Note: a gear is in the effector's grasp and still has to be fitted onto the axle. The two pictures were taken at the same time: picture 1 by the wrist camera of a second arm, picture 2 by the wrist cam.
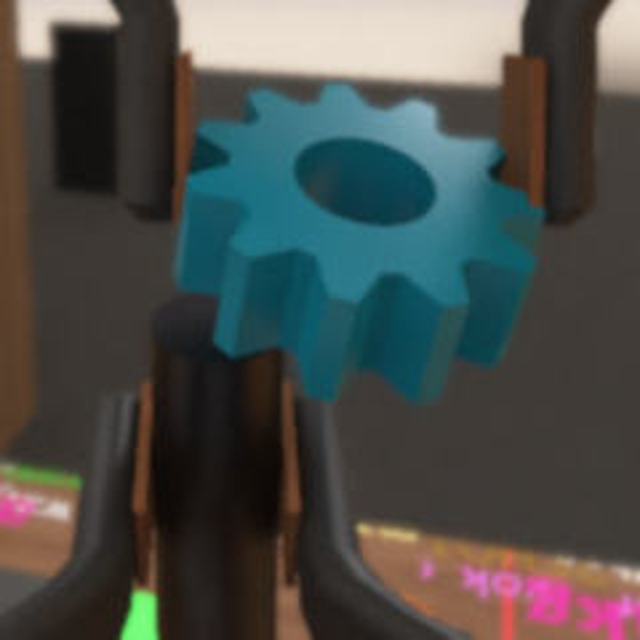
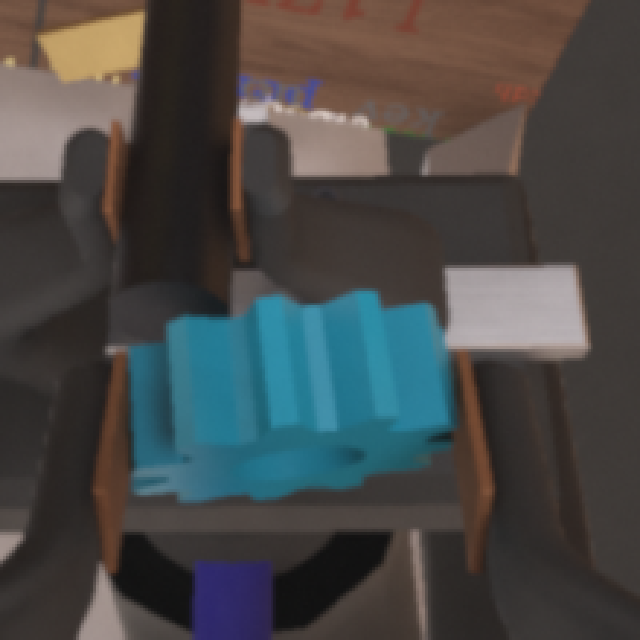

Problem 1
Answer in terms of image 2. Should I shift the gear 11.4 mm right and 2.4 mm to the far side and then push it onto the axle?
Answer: No. That move goes the wrong way. Tilt the gear's back end 8 deg left and 12 deg to the near side, pivoting on its leading end. Move the gear 11.4 mm left and 2.4 mm to the far side. Then guide it straight on.
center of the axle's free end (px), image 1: (217, 324)
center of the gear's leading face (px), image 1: (343, 271)
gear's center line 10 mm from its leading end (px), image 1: (363, 185)
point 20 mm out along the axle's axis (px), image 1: (218, 121)
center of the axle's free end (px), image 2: (169, 314)
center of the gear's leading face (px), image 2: (283, 348)
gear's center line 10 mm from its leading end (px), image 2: (297, 456)
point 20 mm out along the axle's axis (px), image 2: (153, 519)
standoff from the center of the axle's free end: 4.6 mm
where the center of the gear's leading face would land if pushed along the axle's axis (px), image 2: (283, 305)
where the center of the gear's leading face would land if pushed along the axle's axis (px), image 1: (341, 315)

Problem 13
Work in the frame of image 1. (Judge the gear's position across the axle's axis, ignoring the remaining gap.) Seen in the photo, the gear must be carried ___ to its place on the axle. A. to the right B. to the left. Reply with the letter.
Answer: B

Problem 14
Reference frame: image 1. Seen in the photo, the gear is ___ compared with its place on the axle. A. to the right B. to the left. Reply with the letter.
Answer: A

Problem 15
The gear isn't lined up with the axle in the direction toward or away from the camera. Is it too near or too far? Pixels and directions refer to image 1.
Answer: Too far

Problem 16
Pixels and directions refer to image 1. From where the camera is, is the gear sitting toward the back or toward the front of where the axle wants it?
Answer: back
